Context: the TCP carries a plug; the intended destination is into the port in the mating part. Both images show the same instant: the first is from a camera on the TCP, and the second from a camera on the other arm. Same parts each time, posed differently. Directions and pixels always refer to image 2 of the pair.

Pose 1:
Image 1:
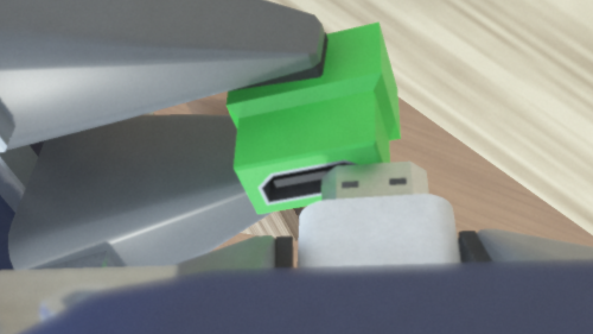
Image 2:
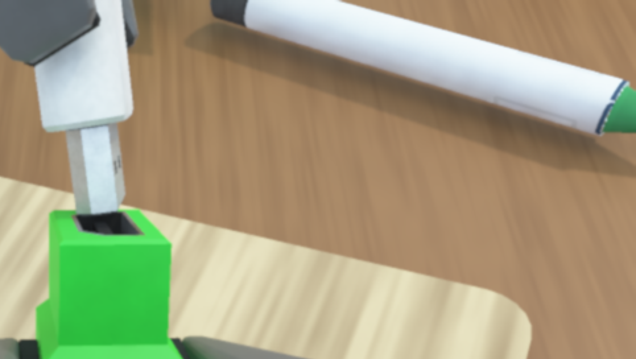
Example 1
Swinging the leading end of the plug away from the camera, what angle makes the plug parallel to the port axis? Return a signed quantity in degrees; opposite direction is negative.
1
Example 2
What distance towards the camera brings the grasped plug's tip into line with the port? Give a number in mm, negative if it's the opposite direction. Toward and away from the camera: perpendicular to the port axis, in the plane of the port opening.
8.3
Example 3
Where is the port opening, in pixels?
(104, 223)
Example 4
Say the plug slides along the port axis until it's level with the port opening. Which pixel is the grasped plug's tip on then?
(101, 211)

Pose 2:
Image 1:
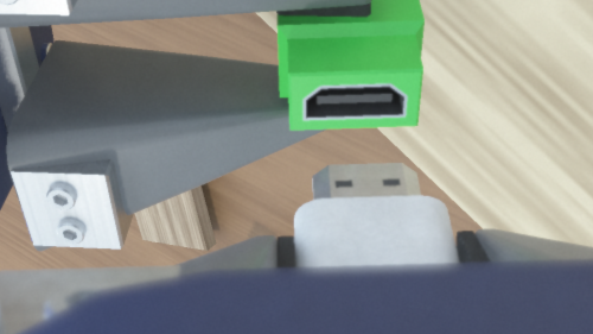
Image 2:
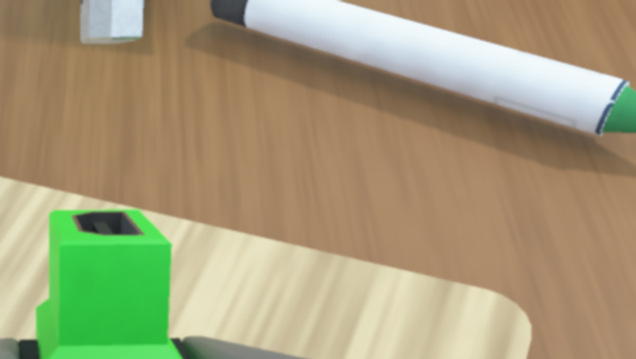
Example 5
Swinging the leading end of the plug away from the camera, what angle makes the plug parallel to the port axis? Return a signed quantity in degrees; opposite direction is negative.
0
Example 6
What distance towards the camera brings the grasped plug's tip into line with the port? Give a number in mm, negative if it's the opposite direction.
0.0
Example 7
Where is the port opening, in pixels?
(104, 223)
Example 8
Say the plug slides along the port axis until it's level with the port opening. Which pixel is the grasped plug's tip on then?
(104, 223)

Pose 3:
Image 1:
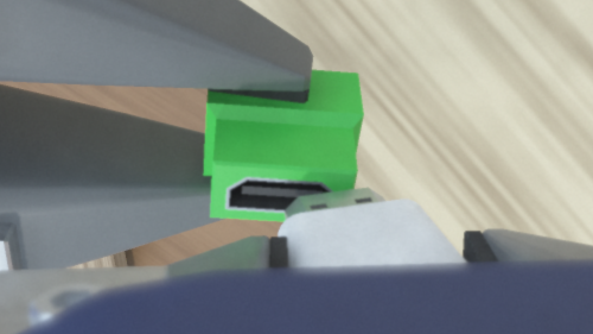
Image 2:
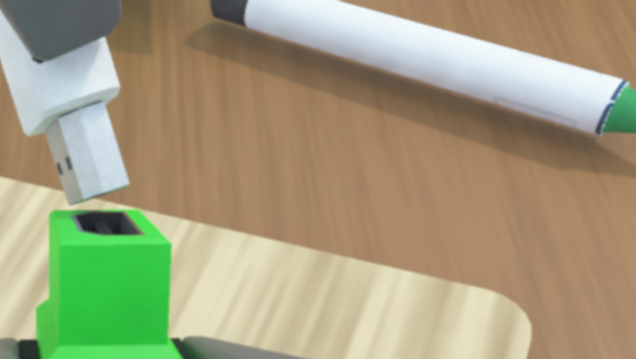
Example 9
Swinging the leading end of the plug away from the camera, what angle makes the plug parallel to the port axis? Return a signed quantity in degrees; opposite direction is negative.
7
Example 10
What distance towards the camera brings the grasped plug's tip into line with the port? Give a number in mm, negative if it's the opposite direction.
7.1
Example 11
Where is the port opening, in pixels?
(104, 223)
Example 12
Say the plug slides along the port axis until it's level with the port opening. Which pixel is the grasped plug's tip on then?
(95, 212)

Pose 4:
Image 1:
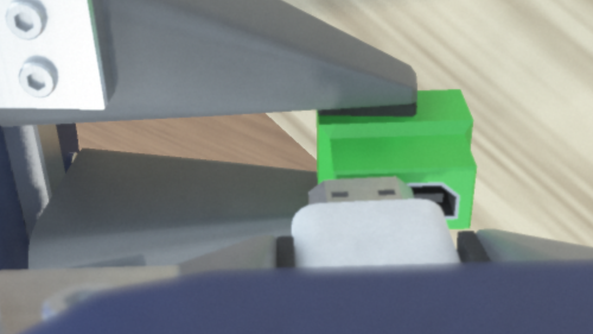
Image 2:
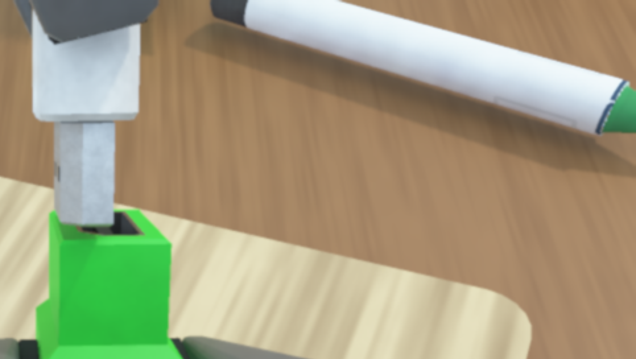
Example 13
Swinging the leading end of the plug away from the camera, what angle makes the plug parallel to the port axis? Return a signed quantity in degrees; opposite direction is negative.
2
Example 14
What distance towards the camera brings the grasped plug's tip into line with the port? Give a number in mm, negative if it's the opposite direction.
-6.6
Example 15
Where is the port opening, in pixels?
(104, 223)
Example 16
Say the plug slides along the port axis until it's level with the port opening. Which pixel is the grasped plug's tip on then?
(80, 234)

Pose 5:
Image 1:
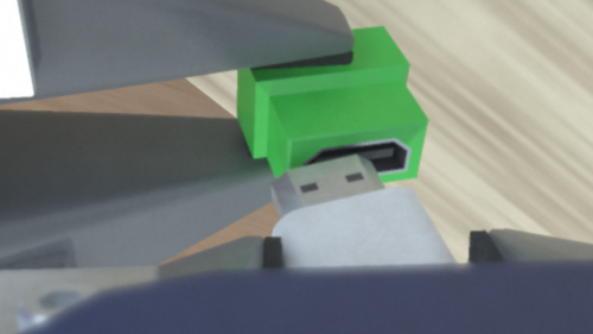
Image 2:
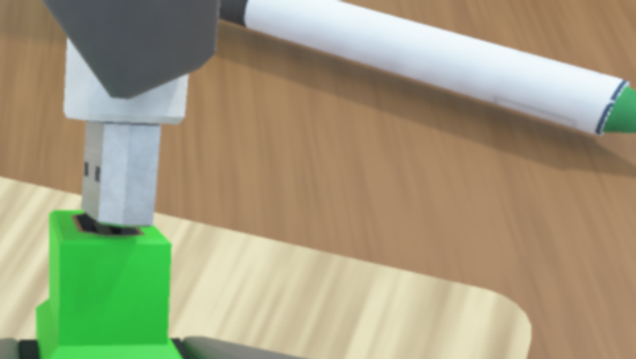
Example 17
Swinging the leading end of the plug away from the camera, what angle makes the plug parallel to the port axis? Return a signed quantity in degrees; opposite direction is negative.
2
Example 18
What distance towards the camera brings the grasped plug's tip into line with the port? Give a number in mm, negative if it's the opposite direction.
-5.5
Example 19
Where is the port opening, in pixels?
(104, 223)
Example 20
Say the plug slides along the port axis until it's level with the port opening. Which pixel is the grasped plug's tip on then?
(112, 232)
